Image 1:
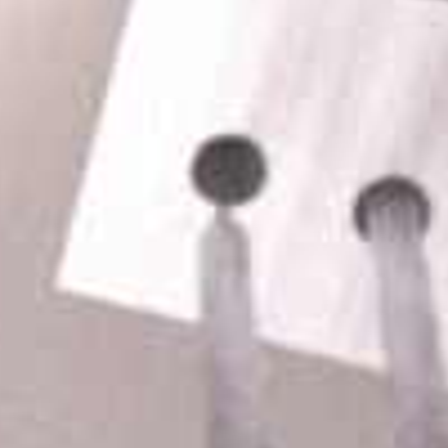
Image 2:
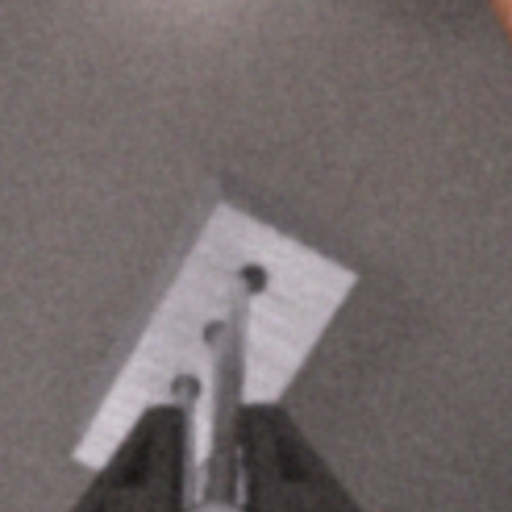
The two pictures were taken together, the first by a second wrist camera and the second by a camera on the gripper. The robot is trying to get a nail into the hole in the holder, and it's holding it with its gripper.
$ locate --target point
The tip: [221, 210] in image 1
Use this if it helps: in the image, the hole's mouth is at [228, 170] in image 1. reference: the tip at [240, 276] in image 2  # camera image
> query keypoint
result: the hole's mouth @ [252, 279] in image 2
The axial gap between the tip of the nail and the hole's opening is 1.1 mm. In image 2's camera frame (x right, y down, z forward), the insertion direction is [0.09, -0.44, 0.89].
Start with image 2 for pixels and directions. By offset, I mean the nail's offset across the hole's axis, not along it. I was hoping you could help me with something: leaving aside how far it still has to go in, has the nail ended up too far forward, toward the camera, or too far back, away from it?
forward

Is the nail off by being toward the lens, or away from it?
Toward the lens, 1.1 mm.

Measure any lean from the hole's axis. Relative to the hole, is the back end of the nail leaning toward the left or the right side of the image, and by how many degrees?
Toward the left side, 4 degrees

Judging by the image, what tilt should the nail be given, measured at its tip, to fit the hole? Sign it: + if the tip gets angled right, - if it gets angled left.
-4°

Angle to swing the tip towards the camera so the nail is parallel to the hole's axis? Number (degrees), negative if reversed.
-1

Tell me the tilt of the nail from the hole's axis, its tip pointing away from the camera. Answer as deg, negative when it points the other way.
-1

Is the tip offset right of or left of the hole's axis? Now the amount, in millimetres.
left, 1.8 mm

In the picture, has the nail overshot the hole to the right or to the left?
It has overshot to the left.
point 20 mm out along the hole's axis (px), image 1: [225, 297]
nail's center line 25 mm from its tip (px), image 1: [233, 410]
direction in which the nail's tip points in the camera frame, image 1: [0.06, -0.50, 0.86]
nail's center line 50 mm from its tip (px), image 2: [223, 462]
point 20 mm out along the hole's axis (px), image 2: [260, 335]
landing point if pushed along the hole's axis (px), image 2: [239, 273]
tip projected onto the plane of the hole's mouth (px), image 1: [221, 203]

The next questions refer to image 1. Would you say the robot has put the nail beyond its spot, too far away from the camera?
Yes

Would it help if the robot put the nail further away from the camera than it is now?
No

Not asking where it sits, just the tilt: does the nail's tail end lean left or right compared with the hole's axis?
right

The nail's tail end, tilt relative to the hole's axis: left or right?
right
